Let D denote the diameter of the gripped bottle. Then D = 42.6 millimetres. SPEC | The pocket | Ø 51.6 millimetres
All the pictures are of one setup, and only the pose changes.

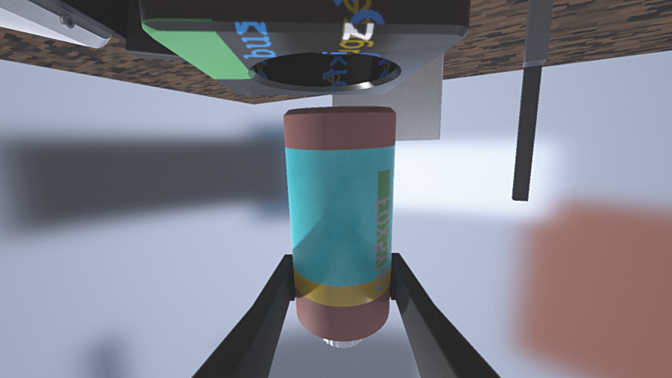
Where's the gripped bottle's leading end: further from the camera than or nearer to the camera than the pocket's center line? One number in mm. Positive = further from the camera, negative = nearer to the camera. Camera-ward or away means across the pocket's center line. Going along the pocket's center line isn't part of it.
-0.7
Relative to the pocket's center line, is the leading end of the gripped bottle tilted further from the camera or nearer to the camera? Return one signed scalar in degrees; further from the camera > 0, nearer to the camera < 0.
-4
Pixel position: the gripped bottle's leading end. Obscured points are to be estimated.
[339, 109]
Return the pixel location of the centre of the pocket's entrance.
[325, 77]
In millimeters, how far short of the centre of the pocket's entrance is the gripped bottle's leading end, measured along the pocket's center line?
11.8 mm

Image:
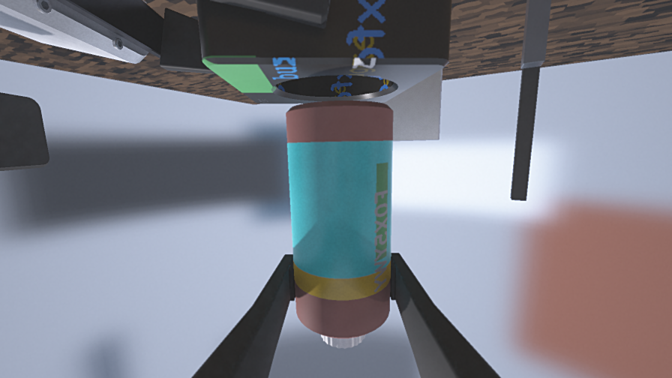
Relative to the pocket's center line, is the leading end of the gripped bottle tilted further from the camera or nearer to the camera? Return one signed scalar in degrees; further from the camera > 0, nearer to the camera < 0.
0
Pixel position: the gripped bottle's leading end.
[339, 108]
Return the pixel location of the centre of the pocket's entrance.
[334, 91]
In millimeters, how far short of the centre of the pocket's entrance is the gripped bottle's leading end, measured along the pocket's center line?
9.3 mm
